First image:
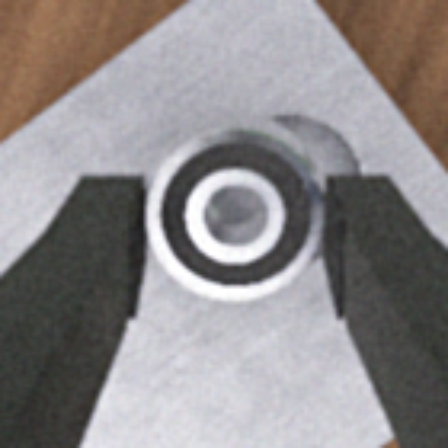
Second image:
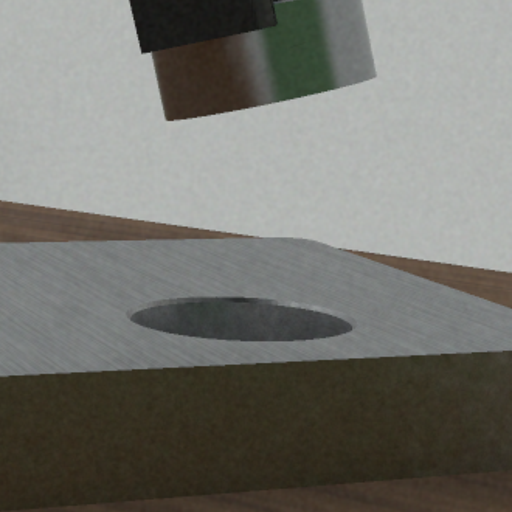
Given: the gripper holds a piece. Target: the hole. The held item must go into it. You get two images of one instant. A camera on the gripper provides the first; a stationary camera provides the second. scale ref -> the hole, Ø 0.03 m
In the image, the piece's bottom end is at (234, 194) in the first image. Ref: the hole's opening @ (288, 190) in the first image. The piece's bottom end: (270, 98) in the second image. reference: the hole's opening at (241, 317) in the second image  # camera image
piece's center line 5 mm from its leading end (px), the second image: (263, 61)
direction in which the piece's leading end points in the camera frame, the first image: [0.00, -0.20, 0.98]
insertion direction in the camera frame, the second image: [-0.04, 0.98, 0.19]
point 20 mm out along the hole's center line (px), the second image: (248, 170)
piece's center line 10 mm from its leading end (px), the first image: (235, 211)
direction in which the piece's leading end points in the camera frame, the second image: [0.20, 0.96, 0.17]
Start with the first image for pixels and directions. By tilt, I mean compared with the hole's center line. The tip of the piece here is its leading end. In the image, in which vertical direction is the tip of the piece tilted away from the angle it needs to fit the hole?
Up
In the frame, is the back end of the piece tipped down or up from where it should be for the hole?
down
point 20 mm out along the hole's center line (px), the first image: (290, 194)
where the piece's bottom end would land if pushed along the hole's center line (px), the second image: (261, 305)
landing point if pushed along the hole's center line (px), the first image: (238, 187)
